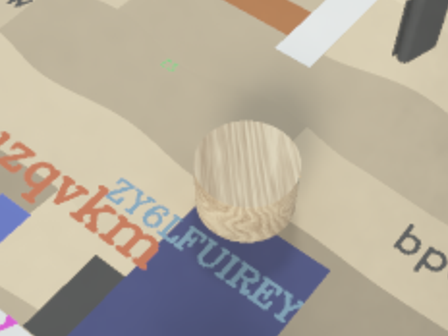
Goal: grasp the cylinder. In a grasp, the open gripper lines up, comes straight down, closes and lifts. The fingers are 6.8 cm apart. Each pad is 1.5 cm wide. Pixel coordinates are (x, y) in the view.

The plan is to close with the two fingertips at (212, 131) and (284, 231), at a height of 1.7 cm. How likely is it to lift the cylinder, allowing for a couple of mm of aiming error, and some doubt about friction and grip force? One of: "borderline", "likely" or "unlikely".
likely
